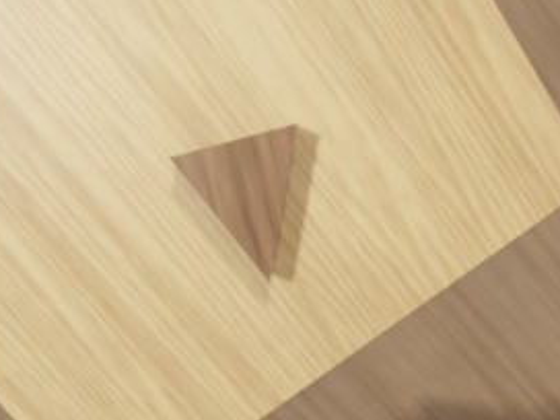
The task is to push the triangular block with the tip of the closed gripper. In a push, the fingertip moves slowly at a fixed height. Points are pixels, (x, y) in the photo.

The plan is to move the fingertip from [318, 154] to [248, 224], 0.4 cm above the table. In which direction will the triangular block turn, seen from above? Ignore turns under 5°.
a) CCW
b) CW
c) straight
b
